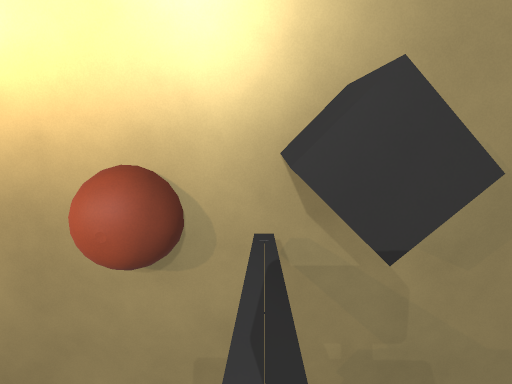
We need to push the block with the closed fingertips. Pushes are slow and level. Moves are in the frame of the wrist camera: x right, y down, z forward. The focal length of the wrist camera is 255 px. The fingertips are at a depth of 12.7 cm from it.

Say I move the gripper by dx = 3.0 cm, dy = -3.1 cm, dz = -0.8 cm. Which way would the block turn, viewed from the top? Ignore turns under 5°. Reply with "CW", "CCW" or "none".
none
